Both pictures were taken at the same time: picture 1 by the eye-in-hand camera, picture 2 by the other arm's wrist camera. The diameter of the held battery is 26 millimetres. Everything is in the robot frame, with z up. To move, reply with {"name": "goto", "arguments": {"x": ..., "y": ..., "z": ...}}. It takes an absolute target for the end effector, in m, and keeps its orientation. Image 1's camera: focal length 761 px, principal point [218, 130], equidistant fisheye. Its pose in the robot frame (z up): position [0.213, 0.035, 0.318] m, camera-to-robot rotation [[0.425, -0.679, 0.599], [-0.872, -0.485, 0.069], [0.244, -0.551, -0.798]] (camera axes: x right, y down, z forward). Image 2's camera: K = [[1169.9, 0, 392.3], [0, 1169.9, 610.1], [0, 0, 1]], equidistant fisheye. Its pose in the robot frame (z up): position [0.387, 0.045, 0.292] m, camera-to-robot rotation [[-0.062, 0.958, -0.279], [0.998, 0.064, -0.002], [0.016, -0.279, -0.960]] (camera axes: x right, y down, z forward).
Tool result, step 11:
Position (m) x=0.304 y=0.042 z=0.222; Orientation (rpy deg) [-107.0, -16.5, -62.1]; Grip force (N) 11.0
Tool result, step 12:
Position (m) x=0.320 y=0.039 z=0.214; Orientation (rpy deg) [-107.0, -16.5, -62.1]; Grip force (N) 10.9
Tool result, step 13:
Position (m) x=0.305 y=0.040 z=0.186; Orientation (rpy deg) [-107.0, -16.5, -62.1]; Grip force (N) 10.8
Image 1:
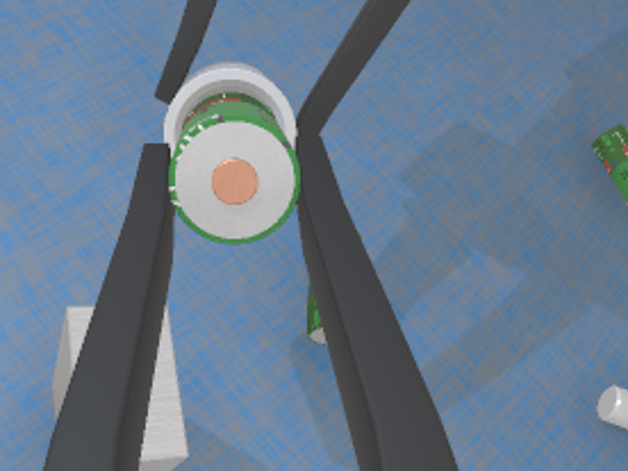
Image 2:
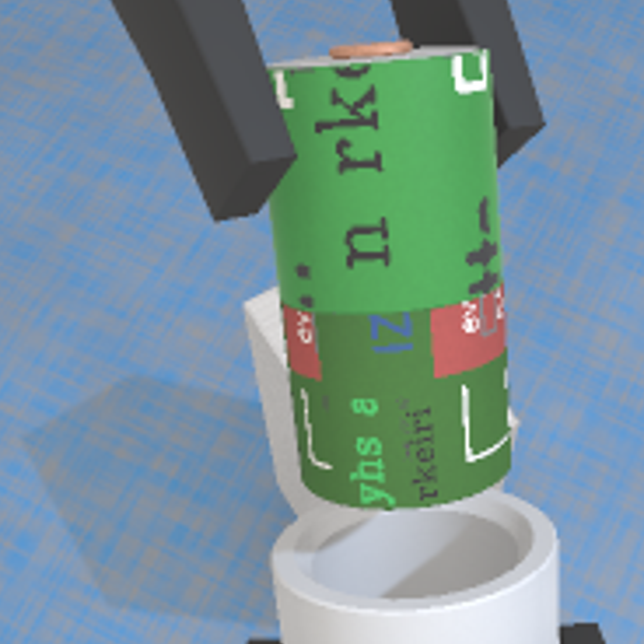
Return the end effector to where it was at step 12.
{"name": "goto", "arguments": {"x": 0.320, "y": 0.039, "z": 0.214}}
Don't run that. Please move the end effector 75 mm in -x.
{"name": "goto", "arguments": {"x": 0.230, "y": 0.040, "z": 0.186}}
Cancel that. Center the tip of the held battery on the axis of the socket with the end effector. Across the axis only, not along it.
{"name": "goto", "arguments": {"x": 0.305, "y": 0.040, "z": 0.186}}
